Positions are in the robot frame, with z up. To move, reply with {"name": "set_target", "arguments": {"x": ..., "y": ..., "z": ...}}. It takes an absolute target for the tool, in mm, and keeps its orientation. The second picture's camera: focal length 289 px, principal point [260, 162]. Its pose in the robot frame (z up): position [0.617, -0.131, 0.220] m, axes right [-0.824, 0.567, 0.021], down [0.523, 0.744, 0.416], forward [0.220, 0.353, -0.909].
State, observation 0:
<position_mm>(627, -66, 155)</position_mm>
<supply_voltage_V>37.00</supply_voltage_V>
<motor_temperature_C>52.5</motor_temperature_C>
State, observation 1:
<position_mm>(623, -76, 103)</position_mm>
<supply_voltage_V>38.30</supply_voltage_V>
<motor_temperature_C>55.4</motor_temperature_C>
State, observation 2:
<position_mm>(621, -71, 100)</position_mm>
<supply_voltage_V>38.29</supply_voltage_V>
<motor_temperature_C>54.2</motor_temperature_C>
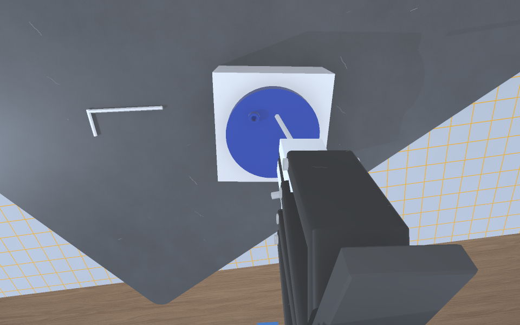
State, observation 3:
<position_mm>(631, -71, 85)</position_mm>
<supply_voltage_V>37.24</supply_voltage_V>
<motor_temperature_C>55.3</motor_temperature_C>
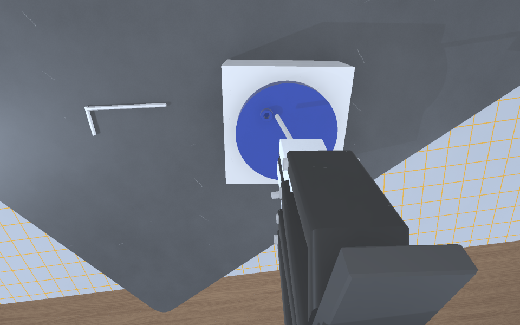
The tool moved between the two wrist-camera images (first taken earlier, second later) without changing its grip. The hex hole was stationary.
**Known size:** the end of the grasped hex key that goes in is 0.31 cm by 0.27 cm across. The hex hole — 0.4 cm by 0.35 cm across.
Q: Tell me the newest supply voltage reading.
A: 37.24 V
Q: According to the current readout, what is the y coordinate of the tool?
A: -71
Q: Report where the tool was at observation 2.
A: (621, -71, 100)
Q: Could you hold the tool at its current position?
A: {"name": "set_target", "arguments": {"x": 631, "y": -71, "z": 85}}
